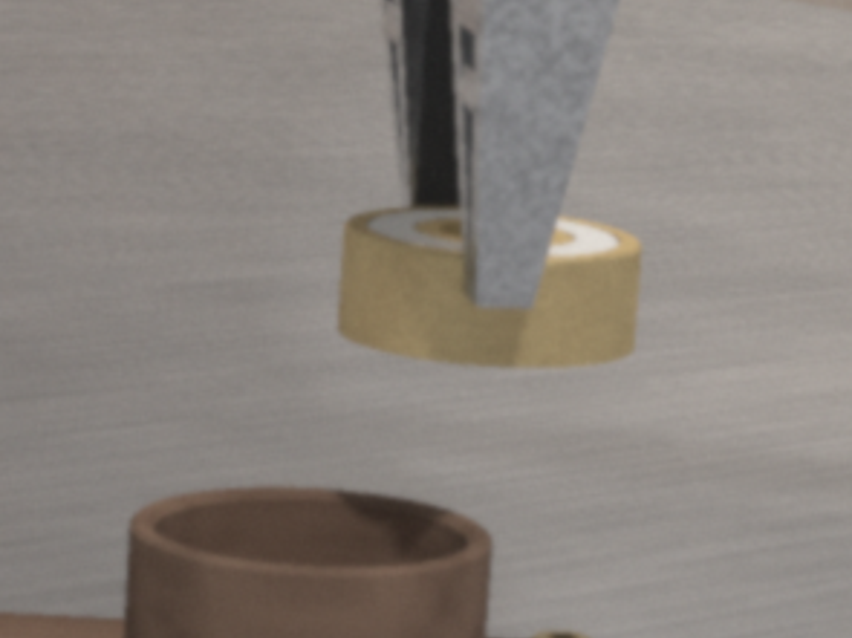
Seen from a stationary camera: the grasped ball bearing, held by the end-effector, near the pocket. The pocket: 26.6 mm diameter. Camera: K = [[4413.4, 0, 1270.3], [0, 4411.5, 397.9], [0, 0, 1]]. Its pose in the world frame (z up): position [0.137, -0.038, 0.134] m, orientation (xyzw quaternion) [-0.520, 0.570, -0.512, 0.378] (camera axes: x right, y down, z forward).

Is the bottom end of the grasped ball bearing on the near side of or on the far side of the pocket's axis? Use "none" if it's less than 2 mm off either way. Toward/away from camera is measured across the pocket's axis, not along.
far side
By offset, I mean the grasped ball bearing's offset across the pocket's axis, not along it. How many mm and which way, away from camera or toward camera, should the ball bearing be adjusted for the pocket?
11.7 mm toward the camera.
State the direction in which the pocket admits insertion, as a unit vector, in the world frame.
[0.00, 0.00, -1.00]
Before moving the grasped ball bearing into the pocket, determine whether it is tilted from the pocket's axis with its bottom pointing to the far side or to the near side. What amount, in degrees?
0°
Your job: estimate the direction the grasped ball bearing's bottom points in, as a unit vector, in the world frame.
[0.00, 0.00, -1.00]
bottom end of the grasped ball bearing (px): x=486, y=337
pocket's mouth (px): x=312, y=527
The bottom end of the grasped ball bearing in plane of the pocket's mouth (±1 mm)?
no
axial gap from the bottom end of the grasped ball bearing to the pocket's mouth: 15.4 mm
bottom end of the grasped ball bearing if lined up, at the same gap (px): x=323, y=352
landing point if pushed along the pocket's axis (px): x=475, y=505
